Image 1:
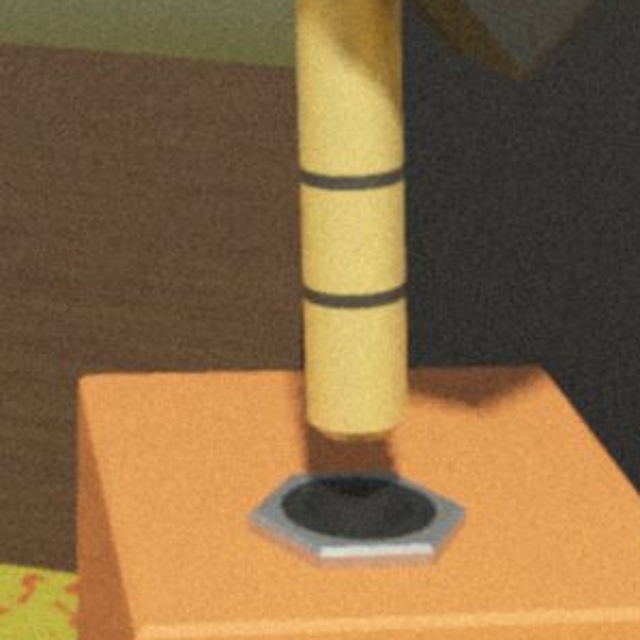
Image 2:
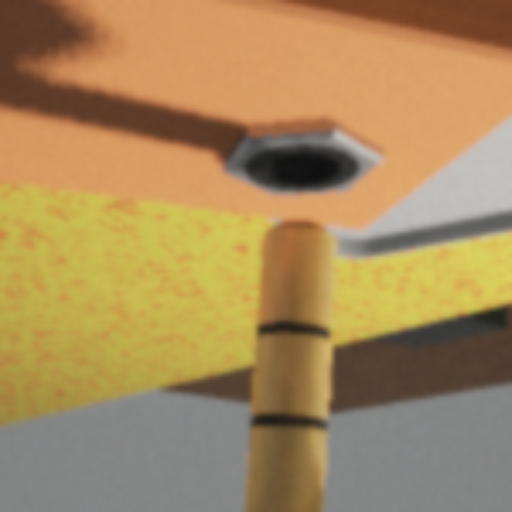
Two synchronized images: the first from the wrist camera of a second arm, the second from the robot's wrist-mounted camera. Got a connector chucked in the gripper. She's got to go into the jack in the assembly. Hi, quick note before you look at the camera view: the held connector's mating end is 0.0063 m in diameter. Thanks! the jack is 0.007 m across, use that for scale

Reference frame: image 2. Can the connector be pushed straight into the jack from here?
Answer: Not yet. Tilt the connector's back end 4° right and 2° closer to the camera, pivoting on its tip. Then guide it straight in.
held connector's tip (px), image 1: (357, 429)
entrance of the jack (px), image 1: (358, 508)
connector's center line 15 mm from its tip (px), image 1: (352, 202)
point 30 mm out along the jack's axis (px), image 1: (382, 52)
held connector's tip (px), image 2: (299, 228)
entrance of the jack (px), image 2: (301, 169)
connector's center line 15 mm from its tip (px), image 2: (290, 400)
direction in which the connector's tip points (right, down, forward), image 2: [0.06, -0.97, 0.23]
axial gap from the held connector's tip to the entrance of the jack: 0.5 cm
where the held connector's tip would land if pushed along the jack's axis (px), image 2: (299, 170)
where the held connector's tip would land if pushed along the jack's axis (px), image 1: (353, 507)
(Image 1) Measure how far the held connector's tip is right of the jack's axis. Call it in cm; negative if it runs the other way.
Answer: 0.0
